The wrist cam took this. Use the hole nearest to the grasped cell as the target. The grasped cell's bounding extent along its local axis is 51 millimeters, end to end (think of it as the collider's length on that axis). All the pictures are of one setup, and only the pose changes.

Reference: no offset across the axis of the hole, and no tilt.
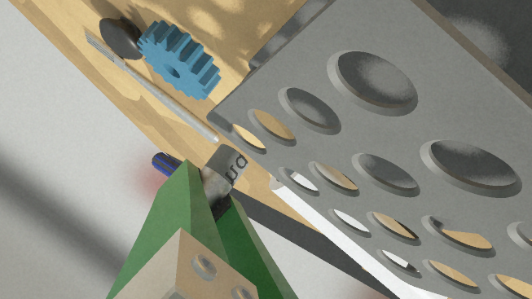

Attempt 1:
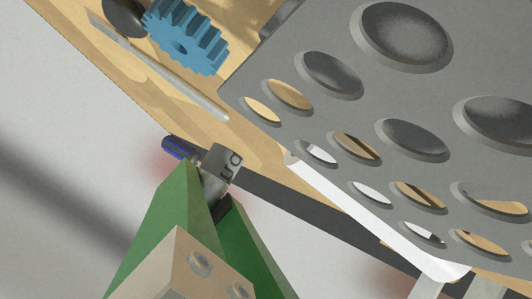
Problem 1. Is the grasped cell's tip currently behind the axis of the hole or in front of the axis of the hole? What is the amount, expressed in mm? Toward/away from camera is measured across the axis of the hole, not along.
4.9 mm behind
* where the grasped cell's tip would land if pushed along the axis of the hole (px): (255, 113)
